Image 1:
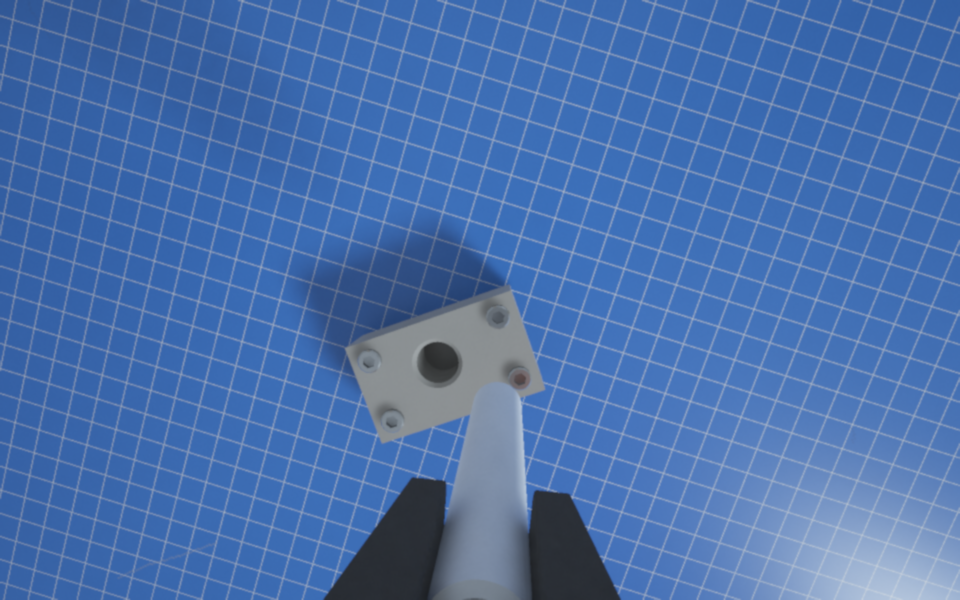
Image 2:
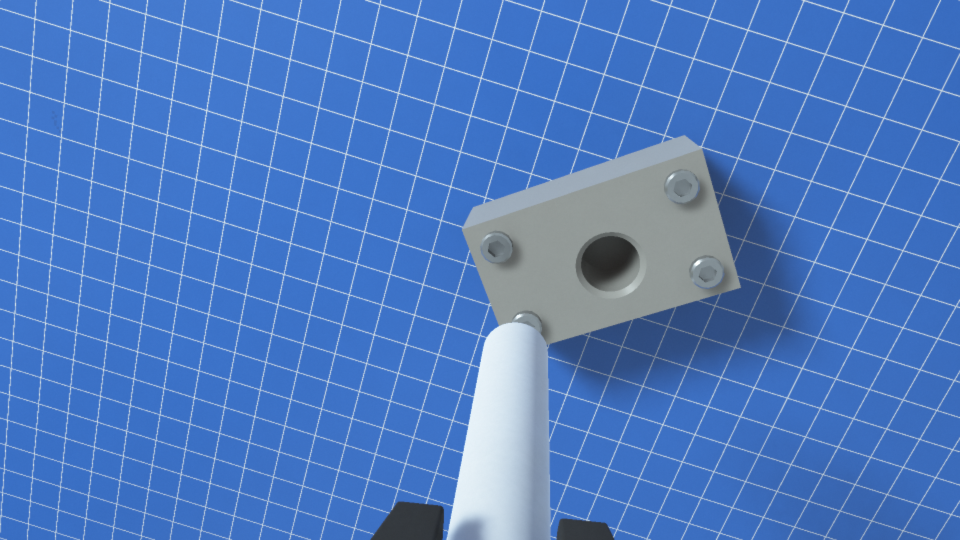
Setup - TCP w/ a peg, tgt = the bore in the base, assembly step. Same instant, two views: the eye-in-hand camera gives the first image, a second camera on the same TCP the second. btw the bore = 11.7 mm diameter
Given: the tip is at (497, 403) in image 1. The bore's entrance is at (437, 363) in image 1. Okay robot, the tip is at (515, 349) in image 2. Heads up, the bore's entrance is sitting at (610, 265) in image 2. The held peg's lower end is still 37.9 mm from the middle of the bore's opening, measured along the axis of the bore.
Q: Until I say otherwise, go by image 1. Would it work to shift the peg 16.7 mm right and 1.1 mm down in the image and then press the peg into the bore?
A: Not yet. That move goes the wrong way. Move the peg 16.7 mm left and 1.1 mm down in the image. Then push it straight in.
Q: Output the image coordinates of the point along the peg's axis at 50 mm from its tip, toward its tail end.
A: (484, 550)
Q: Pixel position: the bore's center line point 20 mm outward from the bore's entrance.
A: (427, 383)
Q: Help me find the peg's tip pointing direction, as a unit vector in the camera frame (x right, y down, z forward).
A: [0.06, -0.12, 0.99]
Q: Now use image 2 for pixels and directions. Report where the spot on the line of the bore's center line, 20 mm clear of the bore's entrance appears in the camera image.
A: (619, 302)
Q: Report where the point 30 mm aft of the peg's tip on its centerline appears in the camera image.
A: (505, 467)
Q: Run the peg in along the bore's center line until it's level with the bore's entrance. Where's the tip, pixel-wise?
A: (526, 269)
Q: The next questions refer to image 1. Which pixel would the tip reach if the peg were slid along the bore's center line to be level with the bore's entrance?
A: (498, 360)
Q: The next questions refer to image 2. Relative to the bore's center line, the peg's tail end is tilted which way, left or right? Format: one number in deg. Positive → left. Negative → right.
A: -1
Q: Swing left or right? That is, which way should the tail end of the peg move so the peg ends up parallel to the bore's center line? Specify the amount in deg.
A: Left, 1°
